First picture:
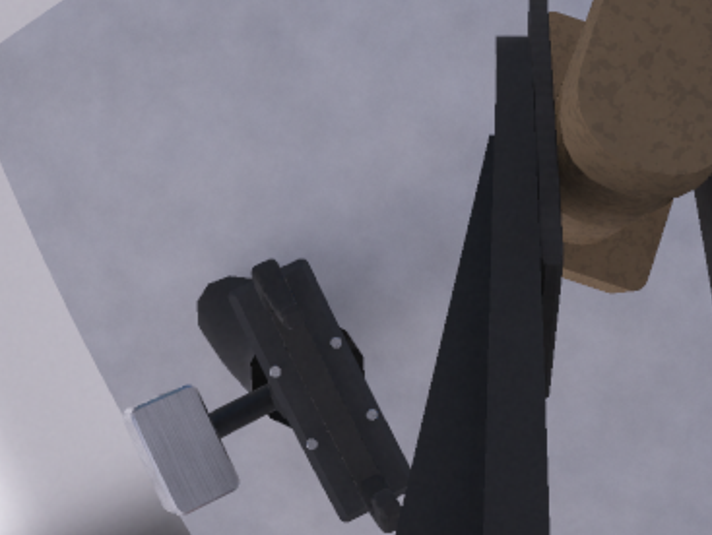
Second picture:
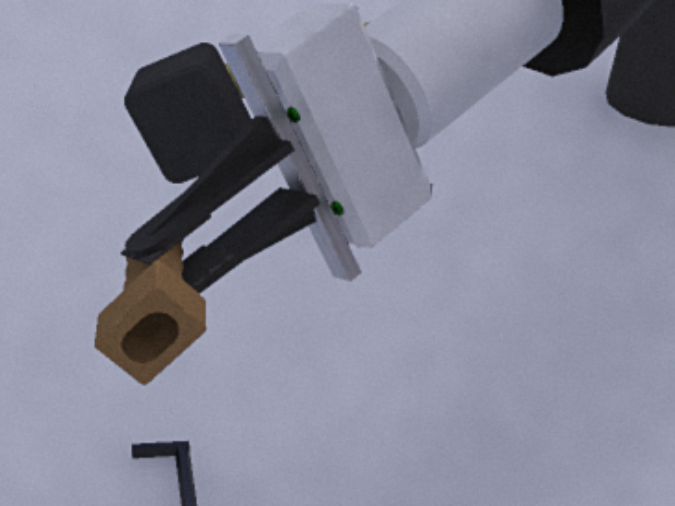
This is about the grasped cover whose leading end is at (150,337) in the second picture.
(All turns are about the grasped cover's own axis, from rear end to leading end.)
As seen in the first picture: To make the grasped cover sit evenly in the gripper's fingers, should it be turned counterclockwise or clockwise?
Counterclockwise

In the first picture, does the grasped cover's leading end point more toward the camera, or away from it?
Away

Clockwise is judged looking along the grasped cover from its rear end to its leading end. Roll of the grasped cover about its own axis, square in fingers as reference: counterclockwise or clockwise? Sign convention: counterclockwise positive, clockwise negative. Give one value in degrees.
-19
